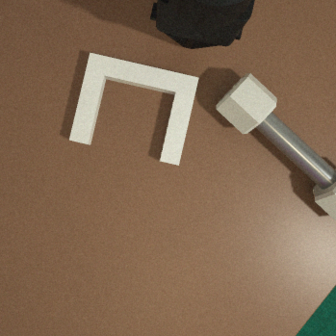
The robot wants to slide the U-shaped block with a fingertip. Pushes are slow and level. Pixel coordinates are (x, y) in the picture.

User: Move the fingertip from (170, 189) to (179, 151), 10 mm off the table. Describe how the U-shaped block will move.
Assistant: It slides, and turns counterclockwise by about 10° (seen from above).
